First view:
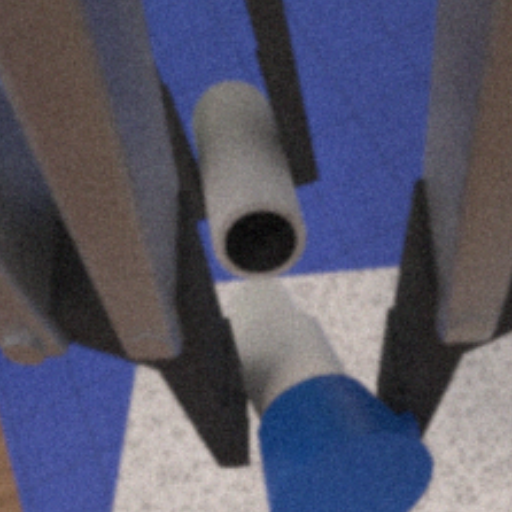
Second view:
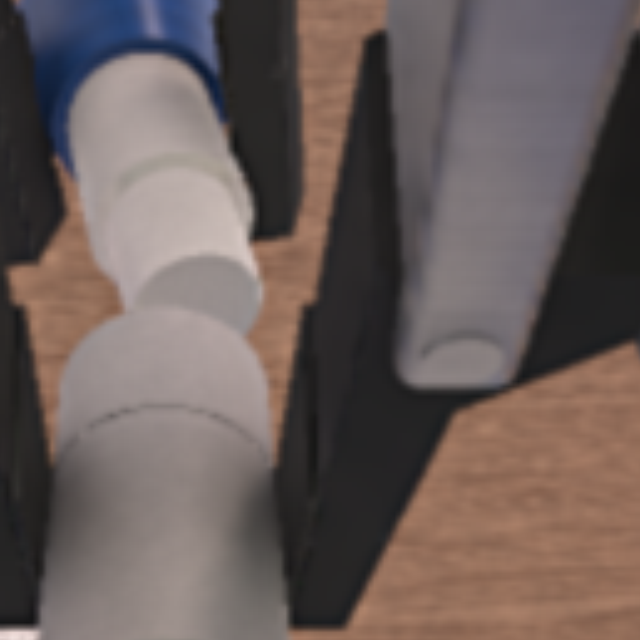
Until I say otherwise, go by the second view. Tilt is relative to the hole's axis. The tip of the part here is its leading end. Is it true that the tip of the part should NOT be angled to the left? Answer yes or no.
no

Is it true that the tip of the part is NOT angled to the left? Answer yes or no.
yes

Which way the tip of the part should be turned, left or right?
It should be turned to the left.

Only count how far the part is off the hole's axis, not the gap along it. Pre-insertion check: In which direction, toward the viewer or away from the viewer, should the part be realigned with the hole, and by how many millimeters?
Toward the viewer, 1.2 mm

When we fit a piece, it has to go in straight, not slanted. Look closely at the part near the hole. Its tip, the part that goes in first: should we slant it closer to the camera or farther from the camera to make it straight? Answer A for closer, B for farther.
A

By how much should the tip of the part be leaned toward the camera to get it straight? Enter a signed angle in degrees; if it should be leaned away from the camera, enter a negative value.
7.8°

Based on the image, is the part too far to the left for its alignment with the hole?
No

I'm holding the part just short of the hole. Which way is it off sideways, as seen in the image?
Right.
